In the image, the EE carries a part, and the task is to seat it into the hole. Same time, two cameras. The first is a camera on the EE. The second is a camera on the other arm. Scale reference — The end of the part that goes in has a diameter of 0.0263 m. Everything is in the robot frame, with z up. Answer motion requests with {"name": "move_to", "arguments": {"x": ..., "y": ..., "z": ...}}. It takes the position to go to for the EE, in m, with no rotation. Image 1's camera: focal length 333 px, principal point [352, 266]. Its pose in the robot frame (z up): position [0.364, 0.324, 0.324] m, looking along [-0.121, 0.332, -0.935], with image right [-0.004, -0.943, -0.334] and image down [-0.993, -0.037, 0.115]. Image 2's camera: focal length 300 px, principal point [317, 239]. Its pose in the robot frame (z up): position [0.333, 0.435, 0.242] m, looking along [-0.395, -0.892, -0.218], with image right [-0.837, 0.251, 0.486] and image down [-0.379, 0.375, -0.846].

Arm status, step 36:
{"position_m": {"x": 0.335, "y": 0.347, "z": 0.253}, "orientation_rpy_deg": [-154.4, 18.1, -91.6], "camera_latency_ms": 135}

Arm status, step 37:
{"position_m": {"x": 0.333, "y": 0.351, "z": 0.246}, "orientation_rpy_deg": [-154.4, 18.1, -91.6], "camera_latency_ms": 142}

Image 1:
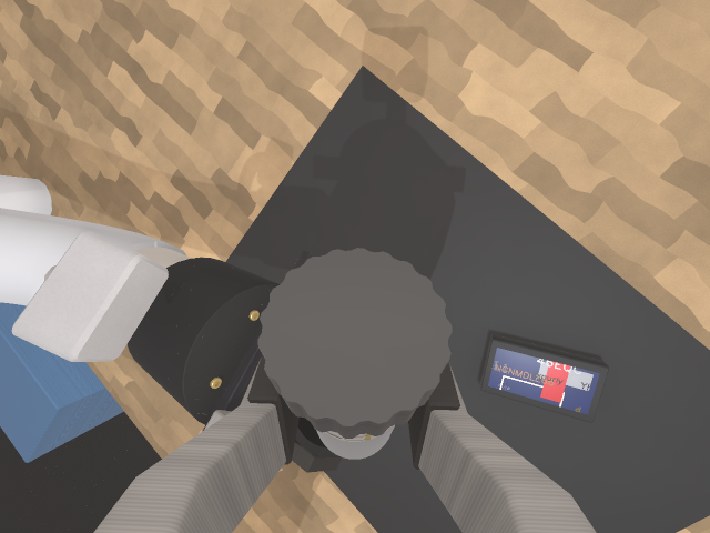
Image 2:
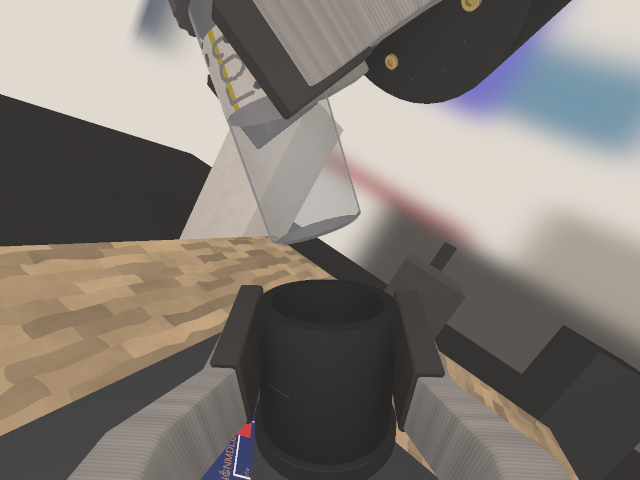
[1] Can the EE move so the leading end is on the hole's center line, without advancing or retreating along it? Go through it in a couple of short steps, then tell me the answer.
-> Now at {"x": 0.333, "y": 0.351, "z": 0.246}
Move by {"x": 0.001, "y": 0.011, "z": 0.002}
x: 0.333 + 0.001 = 0.334
y: 0.351 + 0.011 = 0.362
z: 0.246 + 0.002 = 0.248
=> {"name": "move_to", "arguments": {"x": 0.334, "y": 0.362, "z": 0.248}}
